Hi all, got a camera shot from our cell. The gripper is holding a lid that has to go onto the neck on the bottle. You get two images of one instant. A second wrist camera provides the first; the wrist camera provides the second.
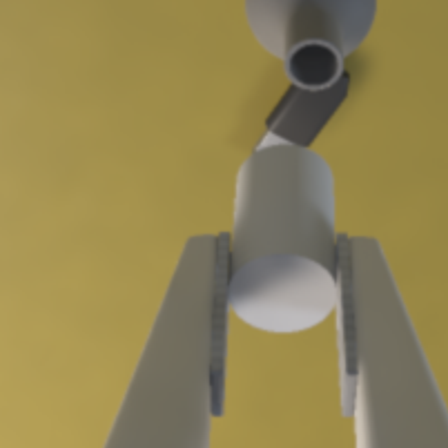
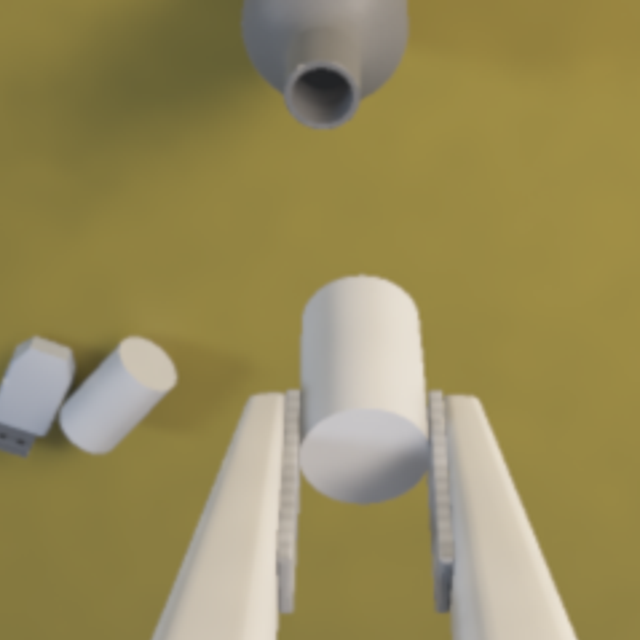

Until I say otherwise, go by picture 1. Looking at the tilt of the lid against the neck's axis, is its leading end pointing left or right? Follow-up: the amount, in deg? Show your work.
Leading end at (285, 182)
30 mm back along its center line: (282, 293)
If it were straight, that would be at (286, 293)
The difference has a component of 3.7 px left
At about 6.03 px/mm, that's 3.7 / 6.03 = 0.6 mm
Its tail end leans asin(0.6 / 30) = 1° that way, so its leading end points right
Answer: right, 1°
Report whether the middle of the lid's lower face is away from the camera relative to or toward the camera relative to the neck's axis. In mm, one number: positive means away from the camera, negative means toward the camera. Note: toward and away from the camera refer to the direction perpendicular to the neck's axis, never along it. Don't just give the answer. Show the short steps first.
Picture 1: leading end at (285, 182), neck at (313, 65)
Picture 2: leading end at (360, 322), neck at (322, 96)
Let g be the gap along the axis, d the offset away from picture 1's camera, and s the offset to the right in picture 1
s ≈ -6.6 mm
In picture 1 it looks 21.4 mm out along the axis: 0.53 g + 0.85 d + 0.02 s = 21.4
In picture 2 it looks 33.8 mm out along the axis: 0.46 g - 0.88 d + 0.09 s = 33.8
Solving: g = 56.2 mm, d = -9.7 mm
Answer: -9.7
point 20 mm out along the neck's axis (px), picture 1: (316, 113)
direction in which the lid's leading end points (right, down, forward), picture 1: [-0.02, -0.64, 0.77]
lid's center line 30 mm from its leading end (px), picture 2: (365, 456)
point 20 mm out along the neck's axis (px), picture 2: (319, 151)
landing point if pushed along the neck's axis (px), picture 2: (360, 140)
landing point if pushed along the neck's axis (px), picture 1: (284, 30)
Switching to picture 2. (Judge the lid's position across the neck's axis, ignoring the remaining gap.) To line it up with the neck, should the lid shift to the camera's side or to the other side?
the camera's side
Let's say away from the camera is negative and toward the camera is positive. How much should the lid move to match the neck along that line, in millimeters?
+8.9 mm
